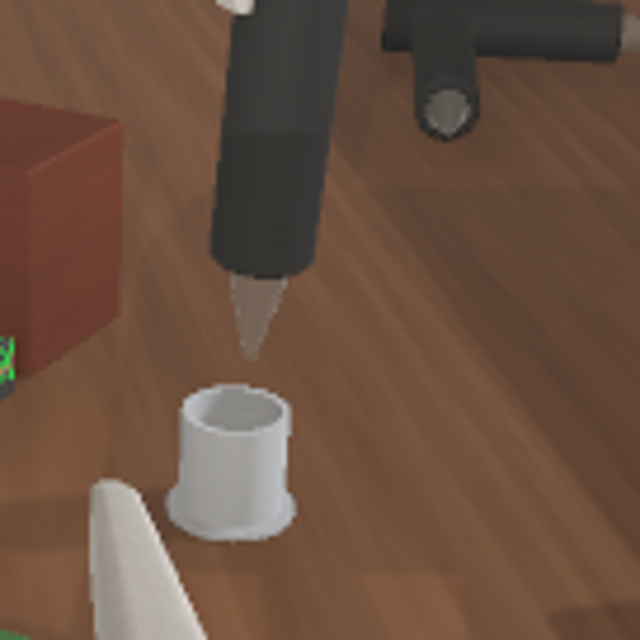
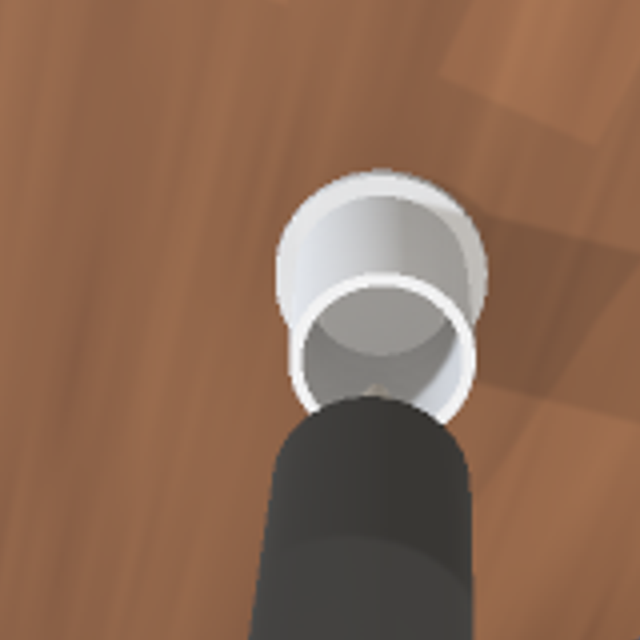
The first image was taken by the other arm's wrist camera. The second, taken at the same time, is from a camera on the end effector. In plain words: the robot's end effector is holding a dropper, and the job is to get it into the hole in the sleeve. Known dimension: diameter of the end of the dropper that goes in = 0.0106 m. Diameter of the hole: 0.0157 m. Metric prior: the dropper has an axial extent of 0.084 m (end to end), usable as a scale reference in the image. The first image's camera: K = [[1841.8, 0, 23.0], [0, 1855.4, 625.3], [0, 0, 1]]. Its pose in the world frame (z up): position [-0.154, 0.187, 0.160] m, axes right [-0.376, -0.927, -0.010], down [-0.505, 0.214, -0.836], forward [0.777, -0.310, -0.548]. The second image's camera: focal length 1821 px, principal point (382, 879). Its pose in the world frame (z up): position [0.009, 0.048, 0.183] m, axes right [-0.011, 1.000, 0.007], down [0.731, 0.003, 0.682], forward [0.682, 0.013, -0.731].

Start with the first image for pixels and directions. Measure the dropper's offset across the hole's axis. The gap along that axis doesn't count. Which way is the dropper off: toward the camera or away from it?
Toward the camera, 1.7 mm.
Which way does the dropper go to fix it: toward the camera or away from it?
Away from the camera, 1.7 mm.
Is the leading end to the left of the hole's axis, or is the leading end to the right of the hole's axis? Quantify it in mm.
Right, 1.6 mm
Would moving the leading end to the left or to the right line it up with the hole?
Left
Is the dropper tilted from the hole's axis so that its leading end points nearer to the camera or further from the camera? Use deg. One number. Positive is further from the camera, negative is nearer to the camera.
1
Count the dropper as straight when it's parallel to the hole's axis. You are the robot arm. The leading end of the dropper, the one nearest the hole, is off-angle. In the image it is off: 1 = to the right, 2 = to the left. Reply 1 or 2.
2
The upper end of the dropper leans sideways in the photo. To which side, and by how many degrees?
Right, 3°
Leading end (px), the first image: (249, 355)
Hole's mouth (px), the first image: (236, 409)
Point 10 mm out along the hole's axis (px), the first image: (239, 355)
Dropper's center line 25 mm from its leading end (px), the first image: (266, 211)
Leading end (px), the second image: (377, 394)
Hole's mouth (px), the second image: (382, 362)
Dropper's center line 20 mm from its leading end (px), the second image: (370, 501)
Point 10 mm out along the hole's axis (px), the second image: (383, 413)
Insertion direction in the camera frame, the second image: [-0.01, -0.68, 0.73]
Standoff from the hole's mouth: 10.8 mm
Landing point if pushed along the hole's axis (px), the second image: (376, 340)
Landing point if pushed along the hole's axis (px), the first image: (245, 414)
